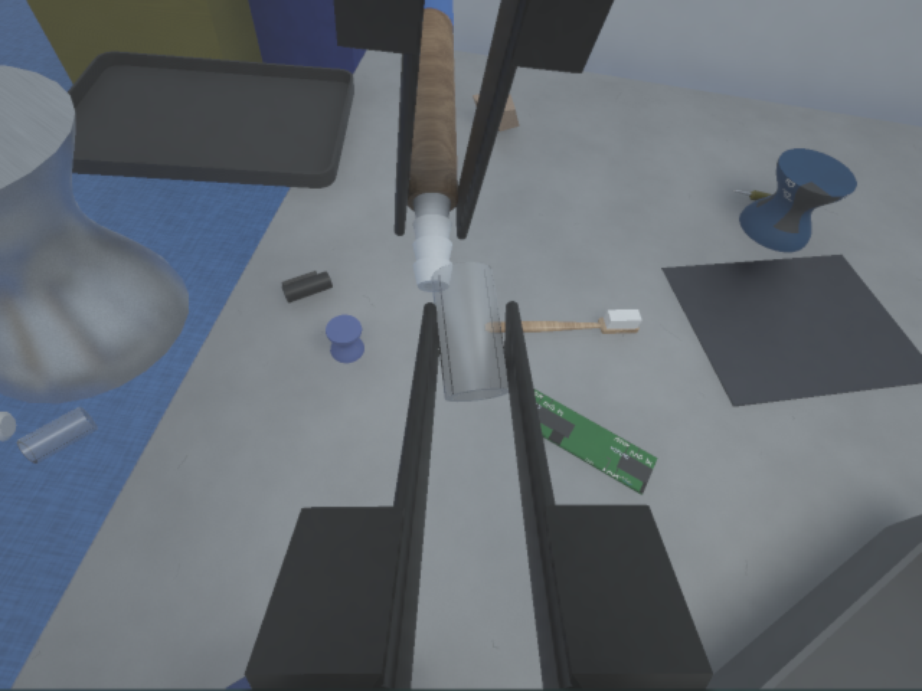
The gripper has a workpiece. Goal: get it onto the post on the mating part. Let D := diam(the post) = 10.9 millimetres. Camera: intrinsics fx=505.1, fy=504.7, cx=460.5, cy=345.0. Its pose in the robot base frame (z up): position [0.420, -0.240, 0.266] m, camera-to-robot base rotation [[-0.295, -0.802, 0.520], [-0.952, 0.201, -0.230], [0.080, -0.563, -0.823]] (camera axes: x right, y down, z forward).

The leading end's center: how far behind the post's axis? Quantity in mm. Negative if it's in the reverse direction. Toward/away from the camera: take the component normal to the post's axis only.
-14.3

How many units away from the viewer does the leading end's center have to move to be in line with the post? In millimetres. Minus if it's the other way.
14.3

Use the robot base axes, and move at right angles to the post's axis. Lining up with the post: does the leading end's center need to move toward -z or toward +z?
-z

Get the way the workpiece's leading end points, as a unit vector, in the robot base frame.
[0.94, -0.14, 0.31]

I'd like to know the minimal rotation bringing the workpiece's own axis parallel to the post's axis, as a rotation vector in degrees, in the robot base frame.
[2, -1, -5]

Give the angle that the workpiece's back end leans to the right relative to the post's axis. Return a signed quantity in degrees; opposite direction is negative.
5

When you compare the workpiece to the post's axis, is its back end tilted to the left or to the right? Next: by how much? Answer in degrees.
5° right

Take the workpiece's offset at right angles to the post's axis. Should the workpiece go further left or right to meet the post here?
left
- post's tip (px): (433, 286)
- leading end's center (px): (461, 274)
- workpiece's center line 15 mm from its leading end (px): (469, 333)
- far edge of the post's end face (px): (433, 292)
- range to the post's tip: 13.8 cm
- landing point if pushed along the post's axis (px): (461, 263)
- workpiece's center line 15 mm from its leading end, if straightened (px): (463, 333)
